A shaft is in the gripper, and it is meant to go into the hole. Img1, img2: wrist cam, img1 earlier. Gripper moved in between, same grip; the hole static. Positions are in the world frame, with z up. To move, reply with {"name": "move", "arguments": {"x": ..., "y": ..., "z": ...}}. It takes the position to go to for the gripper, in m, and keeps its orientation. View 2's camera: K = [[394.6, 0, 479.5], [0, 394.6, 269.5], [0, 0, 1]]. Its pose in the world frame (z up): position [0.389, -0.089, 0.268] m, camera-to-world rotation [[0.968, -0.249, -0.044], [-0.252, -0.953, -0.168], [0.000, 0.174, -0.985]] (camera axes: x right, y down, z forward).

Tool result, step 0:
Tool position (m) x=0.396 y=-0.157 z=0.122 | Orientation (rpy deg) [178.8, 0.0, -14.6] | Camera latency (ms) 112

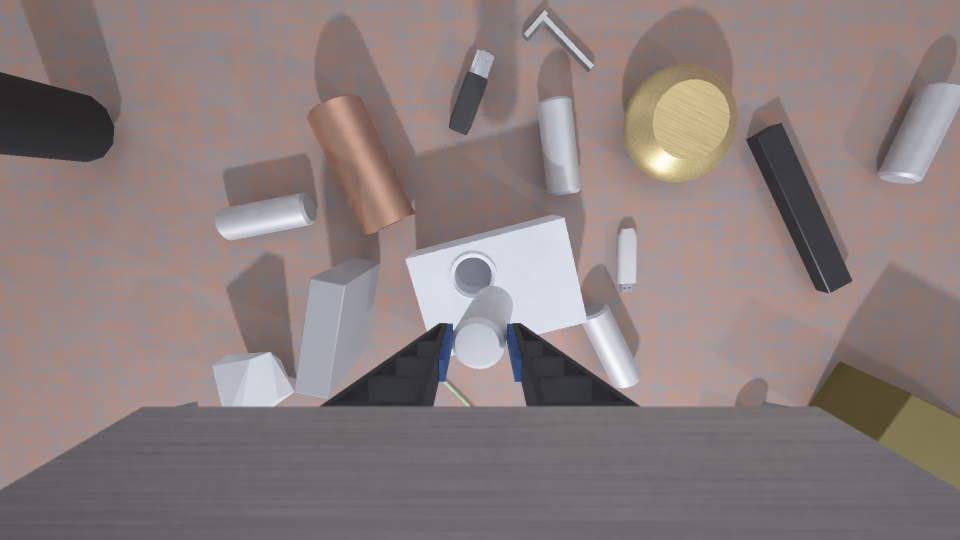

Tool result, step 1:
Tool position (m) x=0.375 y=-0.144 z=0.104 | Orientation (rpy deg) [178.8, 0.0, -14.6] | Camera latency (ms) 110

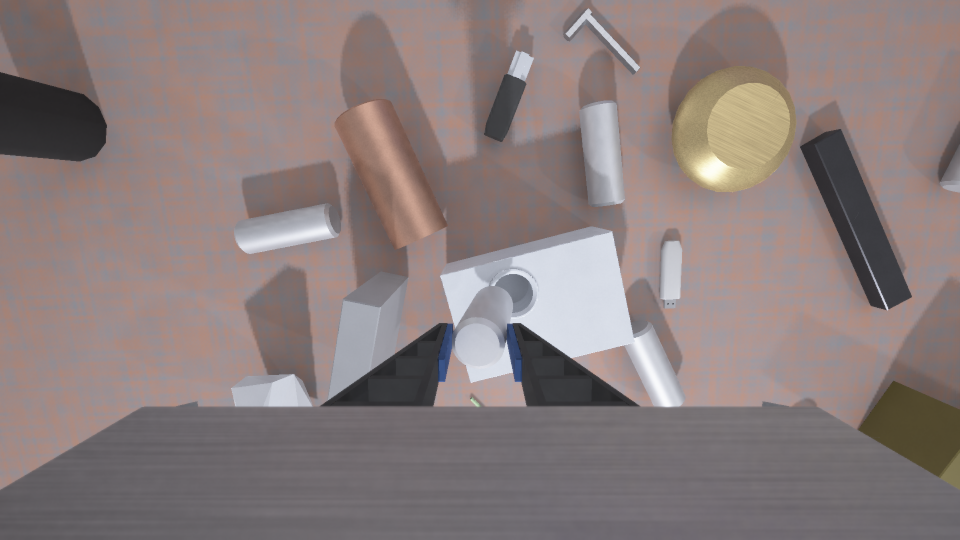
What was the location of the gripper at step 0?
x=0.396 y=-0.157 z=0.122
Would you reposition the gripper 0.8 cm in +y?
{"name": "move", "arguments": {"x": 0.375, "y": -0.136, "z": 0.104}}
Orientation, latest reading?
[178.8, 0.0, -14.6]
